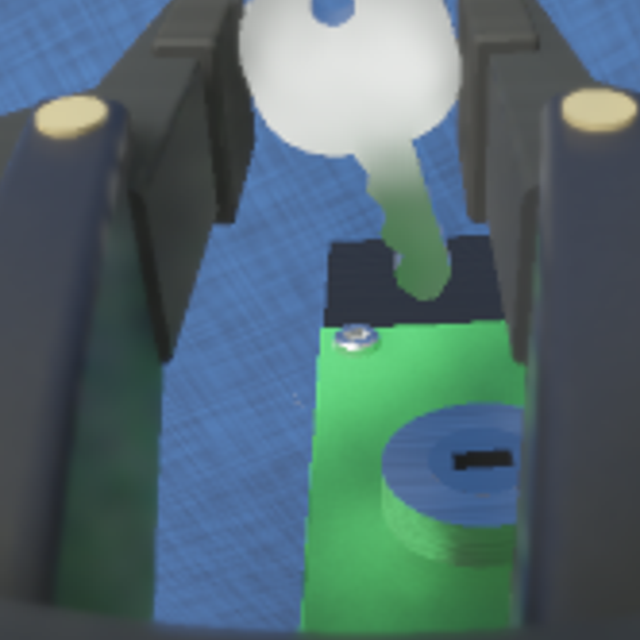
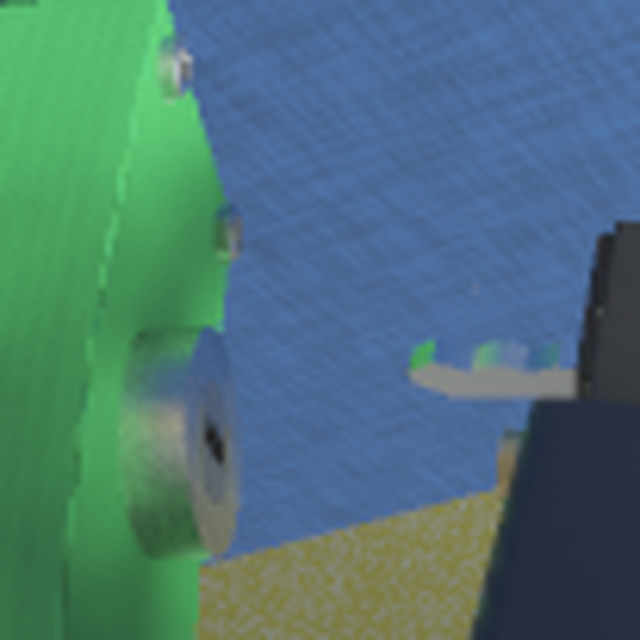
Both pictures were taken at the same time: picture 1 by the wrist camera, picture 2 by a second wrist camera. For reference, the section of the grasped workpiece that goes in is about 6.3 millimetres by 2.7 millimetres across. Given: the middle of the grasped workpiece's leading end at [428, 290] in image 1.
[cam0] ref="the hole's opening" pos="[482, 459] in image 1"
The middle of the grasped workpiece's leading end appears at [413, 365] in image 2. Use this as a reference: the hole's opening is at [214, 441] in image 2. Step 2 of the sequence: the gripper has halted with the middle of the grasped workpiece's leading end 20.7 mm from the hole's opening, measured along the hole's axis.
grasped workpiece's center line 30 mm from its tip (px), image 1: [349, 50]
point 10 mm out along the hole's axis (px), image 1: [485, 390]
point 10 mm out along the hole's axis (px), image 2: [312, 438]
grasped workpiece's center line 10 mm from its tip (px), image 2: [511, 367]
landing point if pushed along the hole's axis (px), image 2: [204, 373]
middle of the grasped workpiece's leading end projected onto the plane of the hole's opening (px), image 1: [429, 439]
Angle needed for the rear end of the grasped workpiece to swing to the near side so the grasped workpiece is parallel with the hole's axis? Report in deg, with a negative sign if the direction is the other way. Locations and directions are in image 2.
-18
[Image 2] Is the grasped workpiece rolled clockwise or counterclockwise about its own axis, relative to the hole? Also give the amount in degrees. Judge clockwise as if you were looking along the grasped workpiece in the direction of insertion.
clockwise, 2 degrees
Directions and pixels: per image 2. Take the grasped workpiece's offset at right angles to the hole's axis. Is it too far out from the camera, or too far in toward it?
Too far in toward the camera, 2.8 mm.
